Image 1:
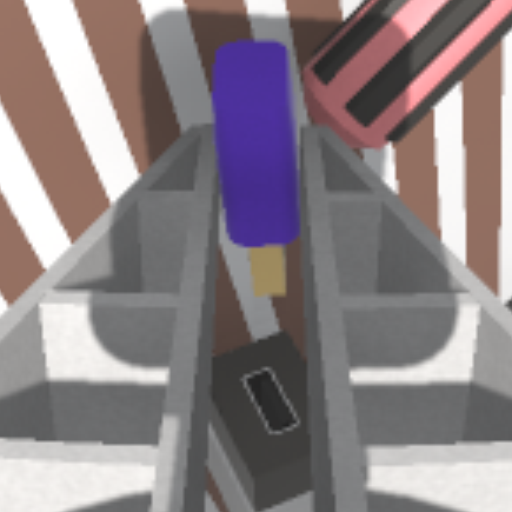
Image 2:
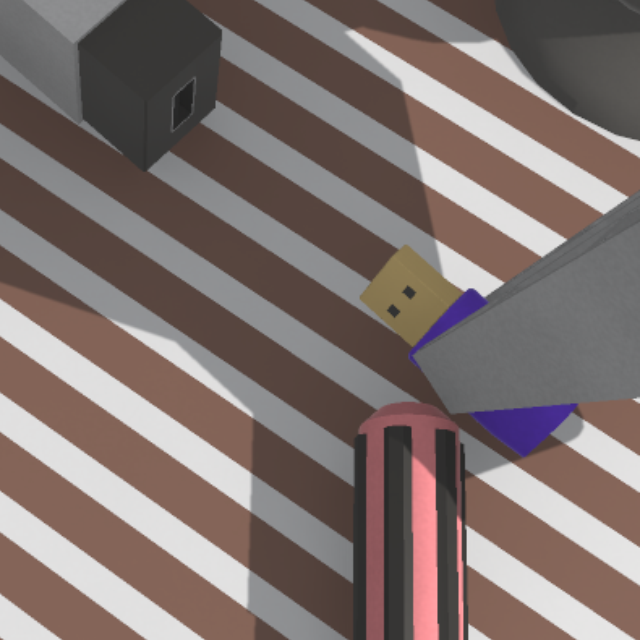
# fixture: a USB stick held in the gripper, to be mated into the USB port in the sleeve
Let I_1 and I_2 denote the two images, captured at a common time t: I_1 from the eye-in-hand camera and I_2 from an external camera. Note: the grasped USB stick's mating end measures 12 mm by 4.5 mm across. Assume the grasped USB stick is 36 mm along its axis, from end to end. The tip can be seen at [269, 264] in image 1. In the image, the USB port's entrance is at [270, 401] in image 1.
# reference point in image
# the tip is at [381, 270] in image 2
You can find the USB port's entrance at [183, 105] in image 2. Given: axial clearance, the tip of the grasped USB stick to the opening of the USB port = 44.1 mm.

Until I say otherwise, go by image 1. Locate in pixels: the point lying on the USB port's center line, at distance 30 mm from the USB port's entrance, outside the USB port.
[267, 309]
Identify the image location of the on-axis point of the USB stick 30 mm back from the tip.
[254, 112]
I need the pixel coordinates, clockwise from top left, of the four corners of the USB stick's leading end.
[254, 234], [285, 232], [285, 295], [253, 297]
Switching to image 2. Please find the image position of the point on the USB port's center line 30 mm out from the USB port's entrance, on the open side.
[315, 218]
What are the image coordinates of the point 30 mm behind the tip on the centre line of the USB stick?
[524, 399]
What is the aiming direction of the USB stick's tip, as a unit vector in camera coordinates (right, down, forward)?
[-0.72, -0.67, 0.18]
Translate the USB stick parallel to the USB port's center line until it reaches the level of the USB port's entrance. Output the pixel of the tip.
[183, 101]
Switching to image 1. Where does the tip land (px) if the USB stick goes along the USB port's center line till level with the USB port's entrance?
[273, 407]
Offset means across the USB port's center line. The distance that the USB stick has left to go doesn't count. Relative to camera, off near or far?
Near
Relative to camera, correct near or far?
Far
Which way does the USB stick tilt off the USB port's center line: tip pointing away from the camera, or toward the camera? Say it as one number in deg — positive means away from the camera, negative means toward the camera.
-5
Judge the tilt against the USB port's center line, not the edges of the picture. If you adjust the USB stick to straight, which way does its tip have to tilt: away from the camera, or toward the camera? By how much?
Away from the camera, 5 degrees
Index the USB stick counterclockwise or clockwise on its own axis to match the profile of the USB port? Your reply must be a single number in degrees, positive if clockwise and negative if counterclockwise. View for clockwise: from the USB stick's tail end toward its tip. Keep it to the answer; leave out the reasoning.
-24
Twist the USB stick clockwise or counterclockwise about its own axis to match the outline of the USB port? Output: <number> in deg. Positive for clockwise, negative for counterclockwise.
-24
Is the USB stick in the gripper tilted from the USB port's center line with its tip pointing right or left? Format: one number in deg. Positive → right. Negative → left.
3
